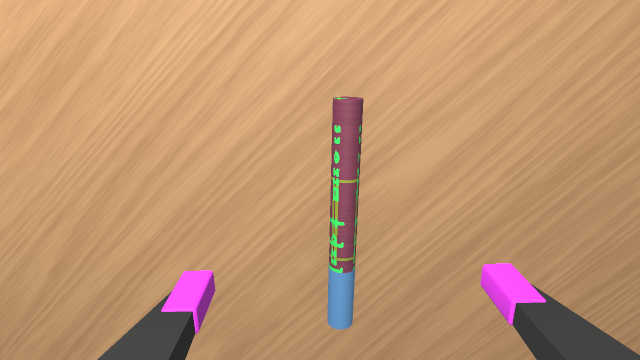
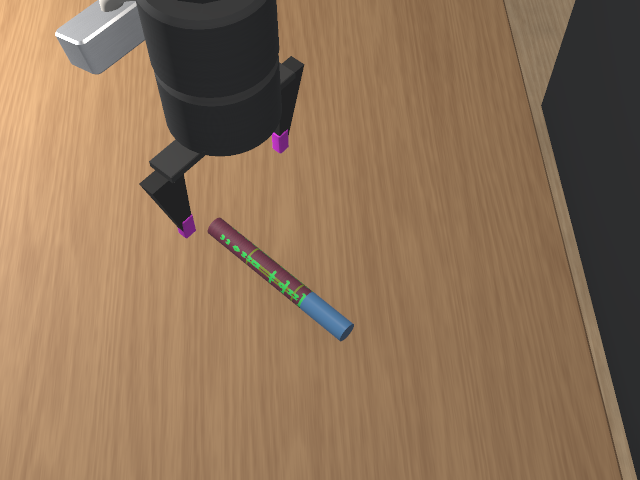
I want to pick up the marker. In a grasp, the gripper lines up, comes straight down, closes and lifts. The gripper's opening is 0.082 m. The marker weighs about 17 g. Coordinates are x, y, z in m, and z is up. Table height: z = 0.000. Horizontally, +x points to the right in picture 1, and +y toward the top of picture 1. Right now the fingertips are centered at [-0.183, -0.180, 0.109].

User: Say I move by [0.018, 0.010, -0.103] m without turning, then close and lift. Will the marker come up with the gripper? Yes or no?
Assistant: Yes
